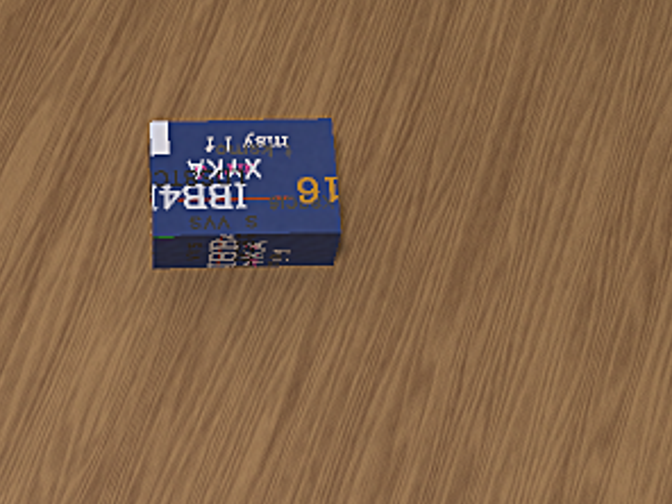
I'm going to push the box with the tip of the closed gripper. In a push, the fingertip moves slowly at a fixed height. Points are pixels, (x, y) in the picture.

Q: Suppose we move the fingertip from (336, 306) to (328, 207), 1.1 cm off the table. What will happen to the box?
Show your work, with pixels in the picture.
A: In the picture, it goes mostly up.
The center of mass is at (241, 193). Projected to the push's height, it's at (241, 199).
The push's line passes right of the center of mass.
Pushing up, right of the center of mass, turns it counterclockwise.
Answer: It slides, and turns counterclockwise by about 40° (seen from above).
